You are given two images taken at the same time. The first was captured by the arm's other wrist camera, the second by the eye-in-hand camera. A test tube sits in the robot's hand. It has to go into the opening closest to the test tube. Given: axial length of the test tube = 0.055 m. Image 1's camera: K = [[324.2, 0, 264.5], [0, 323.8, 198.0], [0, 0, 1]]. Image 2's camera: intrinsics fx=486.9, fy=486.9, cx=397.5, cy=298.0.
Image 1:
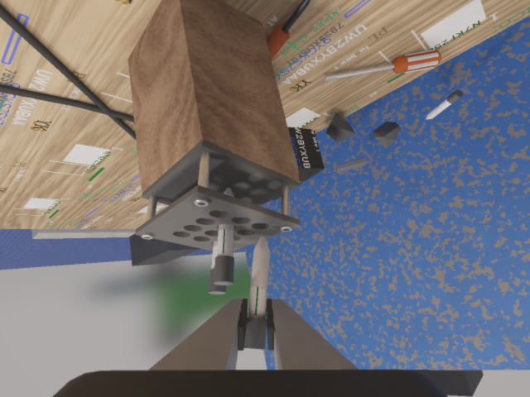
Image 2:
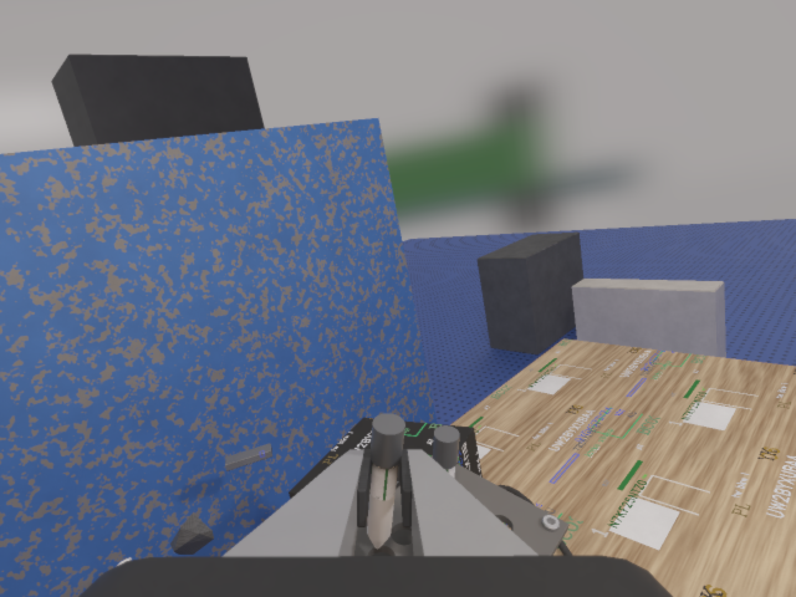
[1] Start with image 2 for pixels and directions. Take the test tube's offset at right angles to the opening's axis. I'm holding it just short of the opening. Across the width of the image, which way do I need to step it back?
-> To the right.

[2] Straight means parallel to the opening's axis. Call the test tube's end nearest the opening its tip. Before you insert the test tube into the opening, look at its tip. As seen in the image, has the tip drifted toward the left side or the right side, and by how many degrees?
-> The left side, 4 degrees

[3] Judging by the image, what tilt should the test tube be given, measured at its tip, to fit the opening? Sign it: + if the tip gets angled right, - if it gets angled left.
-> 4°

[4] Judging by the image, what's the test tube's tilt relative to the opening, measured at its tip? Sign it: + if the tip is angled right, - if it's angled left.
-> -4°
